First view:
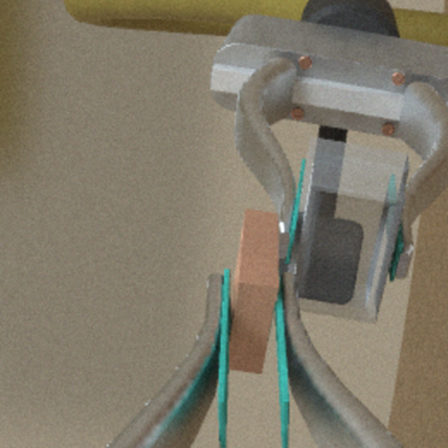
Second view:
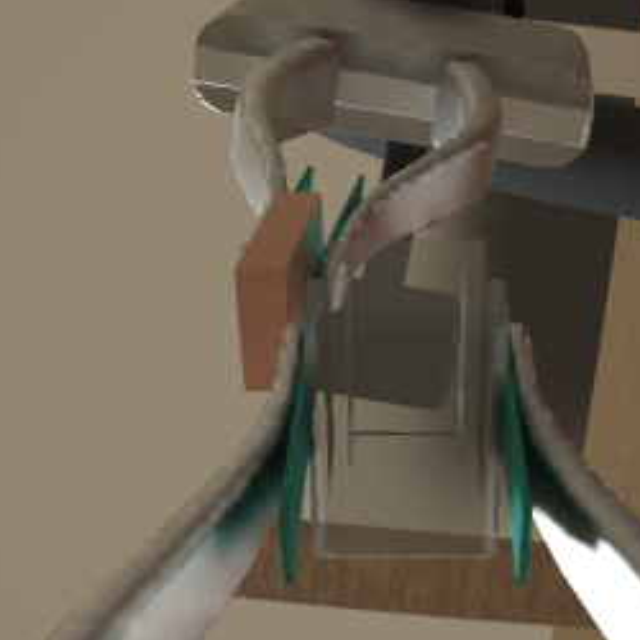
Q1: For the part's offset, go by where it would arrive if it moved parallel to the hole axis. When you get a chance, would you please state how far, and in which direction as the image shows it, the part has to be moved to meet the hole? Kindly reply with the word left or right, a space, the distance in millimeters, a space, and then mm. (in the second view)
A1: right 19.7 mm
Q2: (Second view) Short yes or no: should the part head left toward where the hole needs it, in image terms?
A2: No
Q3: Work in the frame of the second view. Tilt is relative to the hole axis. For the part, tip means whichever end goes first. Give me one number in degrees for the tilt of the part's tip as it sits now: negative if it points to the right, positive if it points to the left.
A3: +4.9°
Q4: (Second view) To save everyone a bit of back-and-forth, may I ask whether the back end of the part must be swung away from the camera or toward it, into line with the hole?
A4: Toward
